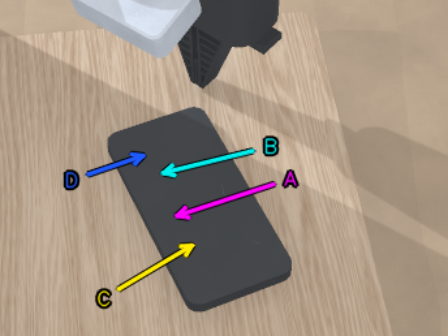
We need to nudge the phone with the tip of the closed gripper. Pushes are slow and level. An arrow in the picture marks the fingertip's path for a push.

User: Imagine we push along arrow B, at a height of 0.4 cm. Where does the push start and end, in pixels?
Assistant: From [252, 151] to [163, 172]

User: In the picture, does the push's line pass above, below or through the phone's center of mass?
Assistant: Above it

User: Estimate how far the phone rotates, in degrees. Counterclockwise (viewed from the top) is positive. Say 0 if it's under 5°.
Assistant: 34
